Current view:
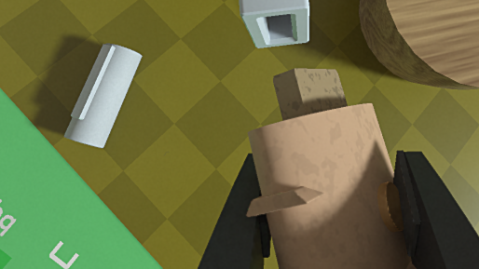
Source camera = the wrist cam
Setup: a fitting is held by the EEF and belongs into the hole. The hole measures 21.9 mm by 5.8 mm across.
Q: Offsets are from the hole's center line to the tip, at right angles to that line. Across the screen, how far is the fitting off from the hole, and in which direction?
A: 5 mm to the right

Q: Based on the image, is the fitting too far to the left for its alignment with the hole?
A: No
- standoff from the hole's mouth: 9 mm

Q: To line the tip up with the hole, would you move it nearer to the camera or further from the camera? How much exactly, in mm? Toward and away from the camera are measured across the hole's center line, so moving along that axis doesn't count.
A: nearer, 5 mm

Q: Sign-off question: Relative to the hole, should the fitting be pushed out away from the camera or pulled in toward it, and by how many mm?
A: In toward the camera, 5 mm

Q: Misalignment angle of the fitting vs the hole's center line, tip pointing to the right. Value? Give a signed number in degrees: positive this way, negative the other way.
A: -8
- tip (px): [306, 72]
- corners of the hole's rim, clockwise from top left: [261, 18], [290, 15], [293, 40], [269, 43]
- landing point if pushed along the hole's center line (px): [301, 34]

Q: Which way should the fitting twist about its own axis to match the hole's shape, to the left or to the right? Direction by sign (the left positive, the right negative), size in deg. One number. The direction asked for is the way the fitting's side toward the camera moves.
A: -29

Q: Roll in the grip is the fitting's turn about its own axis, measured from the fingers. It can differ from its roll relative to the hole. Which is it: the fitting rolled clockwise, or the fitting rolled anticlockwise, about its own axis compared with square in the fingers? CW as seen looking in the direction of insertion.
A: anticlockwise

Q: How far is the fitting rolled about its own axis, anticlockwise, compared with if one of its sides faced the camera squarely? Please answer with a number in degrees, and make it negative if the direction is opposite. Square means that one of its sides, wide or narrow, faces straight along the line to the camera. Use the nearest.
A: +26
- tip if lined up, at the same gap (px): [283, 71]
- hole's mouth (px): [279, 30]
